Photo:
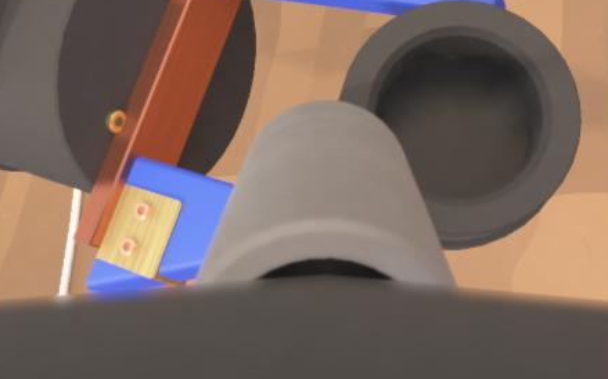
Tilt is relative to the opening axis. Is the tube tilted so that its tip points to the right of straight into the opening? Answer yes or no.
no

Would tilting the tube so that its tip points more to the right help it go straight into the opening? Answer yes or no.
yes

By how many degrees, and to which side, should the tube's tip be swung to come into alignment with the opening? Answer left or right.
2 degrees, right

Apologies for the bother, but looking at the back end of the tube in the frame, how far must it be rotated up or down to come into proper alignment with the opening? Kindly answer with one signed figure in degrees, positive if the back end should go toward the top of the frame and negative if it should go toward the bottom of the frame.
+21°

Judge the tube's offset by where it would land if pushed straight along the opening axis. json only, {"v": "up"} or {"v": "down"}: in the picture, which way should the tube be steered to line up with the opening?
{"v": "up"}

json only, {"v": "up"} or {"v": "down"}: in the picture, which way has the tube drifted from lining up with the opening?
{"v": "down"}

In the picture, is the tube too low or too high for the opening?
It's too low in the picture.

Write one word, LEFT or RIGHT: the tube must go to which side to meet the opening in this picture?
RIGHT

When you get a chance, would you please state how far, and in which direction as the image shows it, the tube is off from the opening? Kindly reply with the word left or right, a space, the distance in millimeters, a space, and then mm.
left 23.0 mm
